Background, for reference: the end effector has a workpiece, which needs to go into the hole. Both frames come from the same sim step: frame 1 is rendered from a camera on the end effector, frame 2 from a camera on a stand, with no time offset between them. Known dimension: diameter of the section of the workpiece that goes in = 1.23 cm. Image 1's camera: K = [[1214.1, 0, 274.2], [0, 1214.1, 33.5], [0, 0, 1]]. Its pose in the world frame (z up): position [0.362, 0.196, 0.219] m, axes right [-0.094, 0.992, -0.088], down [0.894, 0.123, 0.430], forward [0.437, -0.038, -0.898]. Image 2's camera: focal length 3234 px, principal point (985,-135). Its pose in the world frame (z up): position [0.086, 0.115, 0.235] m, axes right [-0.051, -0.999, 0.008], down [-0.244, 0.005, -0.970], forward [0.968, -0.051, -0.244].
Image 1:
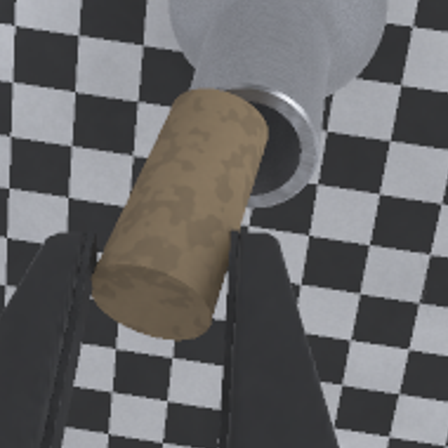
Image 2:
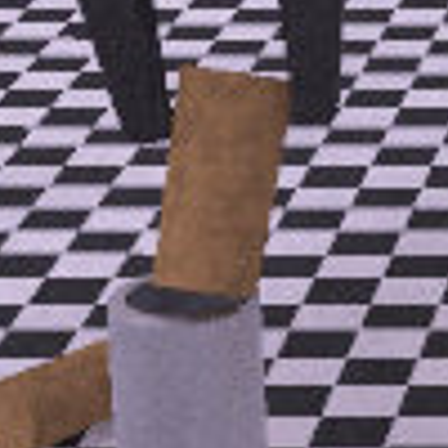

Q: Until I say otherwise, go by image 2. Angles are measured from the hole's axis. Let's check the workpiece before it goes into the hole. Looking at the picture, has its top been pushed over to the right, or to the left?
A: Right
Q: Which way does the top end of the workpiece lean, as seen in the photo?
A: Right
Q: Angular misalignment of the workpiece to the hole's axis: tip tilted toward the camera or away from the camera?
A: Toward
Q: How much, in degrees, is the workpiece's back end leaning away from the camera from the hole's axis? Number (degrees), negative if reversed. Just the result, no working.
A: 18
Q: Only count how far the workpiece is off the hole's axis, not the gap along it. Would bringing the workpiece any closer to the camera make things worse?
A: Yes
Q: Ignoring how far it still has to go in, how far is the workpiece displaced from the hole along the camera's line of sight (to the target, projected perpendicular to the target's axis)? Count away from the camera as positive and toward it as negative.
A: -5 mm
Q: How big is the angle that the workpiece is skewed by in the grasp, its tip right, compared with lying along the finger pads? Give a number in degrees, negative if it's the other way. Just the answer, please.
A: -15
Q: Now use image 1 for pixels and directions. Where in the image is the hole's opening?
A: (246,149)
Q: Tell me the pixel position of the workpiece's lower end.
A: (219,123)
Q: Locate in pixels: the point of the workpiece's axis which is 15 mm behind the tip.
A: (179,227)
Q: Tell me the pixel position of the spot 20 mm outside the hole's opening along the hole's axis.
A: (225,248)
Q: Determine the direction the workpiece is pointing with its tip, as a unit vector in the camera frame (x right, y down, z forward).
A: [0.25, -0.68, 0.68]
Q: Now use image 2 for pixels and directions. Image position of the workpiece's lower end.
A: (204,289)
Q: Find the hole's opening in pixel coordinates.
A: (183,294)
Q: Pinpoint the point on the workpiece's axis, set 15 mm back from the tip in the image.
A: (225,157)
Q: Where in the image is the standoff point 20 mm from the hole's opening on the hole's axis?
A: (174,128)
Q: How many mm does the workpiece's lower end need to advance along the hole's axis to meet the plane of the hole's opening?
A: 2 mm
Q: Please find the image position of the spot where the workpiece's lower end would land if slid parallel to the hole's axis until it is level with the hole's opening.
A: (205,308)
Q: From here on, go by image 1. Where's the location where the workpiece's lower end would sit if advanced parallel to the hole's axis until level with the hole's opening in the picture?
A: (222,113)
